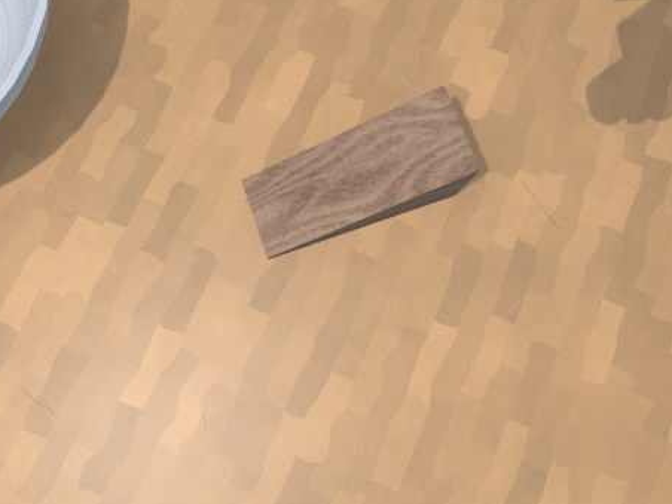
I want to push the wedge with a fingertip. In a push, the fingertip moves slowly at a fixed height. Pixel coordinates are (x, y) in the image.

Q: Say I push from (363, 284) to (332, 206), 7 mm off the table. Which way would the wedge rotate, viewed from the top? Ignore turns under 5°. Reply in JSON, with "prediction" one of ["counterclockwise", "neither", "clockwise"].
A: {"prediction": "clockwise"}

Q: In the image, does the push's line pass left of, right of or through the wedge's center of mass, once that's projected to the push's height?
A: Left of it

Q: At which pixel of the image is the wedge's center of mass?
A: (377, 171)
